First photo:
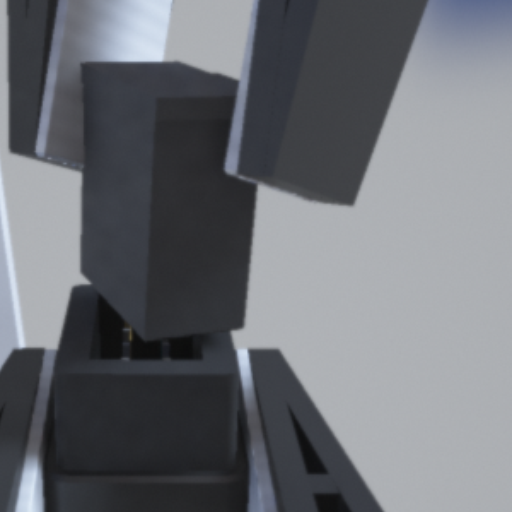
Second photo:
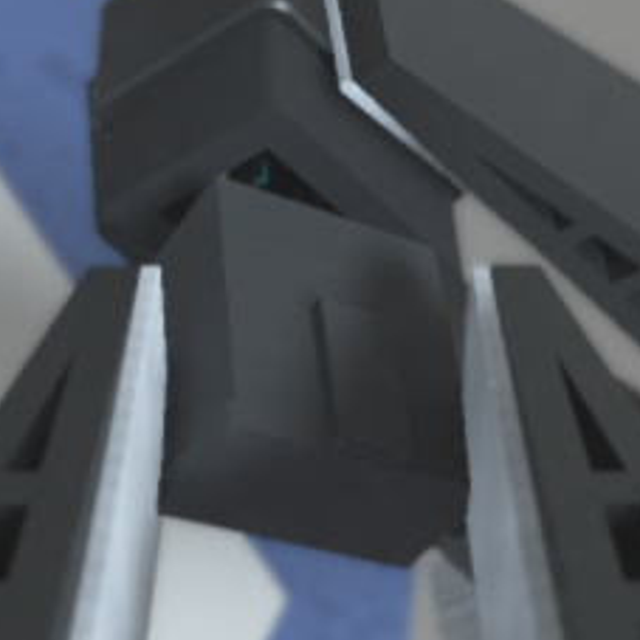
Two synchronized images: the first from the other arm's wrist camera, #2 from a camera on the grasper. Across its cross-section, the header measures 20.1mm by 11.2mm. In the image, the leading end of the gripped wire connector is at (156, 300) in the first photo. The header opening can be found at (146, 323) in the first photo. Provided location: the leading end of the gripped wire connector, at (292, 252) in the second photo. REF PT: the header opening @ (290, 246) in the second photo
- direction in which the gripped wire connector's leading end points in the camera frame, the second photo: [-0.10, -0.74, 0.66]

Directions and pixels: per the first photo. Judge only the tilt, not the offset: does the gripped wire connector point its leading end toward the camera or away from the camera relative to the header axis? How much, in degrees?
away, 2 deg

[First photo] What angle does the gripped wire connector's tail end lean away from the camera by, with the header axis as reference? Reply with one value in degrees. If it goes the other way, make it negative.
-2
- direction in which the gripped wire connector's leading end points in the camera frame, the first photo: [-0.04, 0.91, 0.41]
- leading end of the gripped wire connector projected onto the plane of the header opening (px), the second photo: (291, 232)
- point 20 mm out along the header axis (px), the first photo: (146, 134)
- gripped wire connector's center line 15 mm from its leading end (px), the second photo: (312, 405)
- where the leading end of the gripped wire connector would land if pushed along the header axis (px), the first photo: (156, 319)

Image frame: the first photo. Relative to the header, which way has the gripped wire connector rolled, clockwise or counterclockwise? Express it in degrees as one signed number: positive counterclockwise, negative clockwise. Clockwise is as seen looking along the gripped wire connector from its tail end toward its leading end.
22

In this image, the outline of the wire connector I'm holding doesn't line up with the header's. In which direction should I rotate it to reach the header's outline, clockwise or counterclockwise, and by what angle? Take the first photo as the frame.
Clockwise, 22°.

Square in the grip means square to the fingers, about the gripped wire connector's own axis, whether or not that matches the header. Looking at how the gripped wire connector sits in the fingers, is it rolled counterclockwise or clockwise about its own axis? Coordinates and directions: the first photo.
clockwise

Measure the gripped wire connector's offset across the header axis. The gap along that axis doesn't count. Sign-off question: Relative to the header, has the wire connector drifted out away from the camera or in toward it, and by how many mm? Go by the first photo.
Out away from the camera, 1.3 mm

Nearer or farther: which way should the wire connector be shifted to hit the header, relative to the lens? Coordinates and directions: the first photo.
Nearer

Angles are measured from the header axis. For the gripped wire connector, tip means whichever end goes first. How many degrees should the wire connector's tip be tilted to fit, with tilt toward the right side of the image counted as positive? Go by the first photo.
3°
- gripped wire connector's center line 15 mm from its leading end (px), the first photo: (164, 162)

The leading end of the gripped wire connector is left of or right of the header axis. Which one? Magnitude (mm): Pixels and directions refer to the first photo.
right, 1.1 mm

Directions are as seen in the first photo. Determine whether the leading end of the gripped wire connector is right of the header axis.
yes
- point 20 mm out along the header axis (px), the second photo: (300, 451)
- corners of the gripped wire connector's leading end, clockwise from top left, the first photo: (79, 274), (167, 266), (244, 330), (143, 342)
